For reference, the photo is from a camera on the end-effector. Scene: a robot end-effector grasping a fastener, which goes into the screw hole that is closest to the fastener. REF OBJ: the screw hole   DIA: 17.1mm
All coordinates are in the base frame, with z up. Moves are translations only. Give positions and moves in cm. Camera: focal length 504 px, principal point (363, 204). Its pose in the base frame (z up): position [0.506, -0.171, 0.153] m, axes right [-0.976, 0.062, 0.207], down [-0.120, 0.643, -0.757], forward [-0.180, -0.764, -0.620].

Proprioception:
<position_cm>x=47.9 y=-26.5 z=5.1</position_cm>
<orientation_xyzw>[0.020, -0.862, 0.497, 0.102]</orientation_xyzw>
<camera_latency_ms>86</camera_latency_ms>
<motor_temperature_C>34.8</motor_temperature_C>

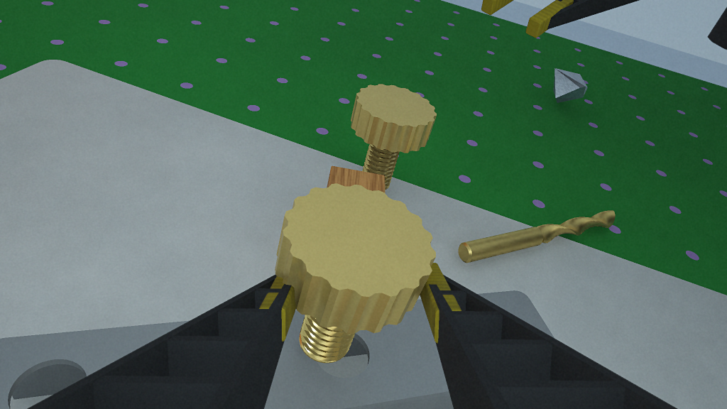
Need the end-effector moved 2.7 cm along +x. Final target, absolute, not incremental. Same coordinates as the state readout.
x=50.6 y=-26.5 z=5.1
